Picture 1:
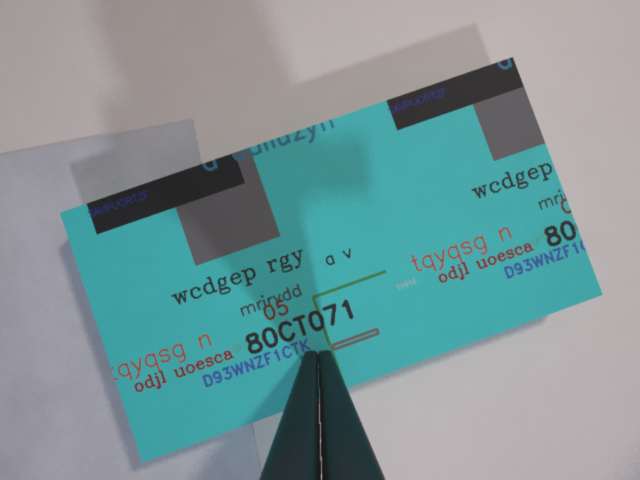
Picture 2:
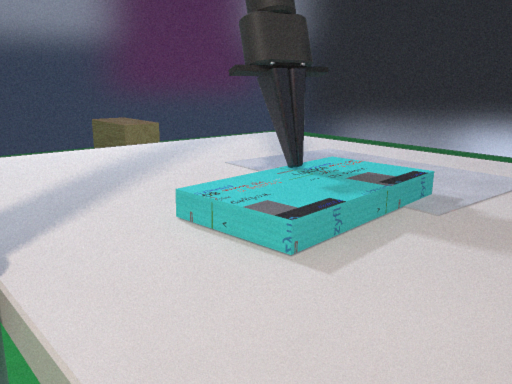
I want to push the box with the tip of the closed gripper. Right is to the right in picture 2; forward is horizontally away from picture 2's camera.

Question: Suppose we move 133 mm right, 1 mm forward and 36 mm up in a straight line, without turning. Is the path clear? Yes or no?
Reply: Yes
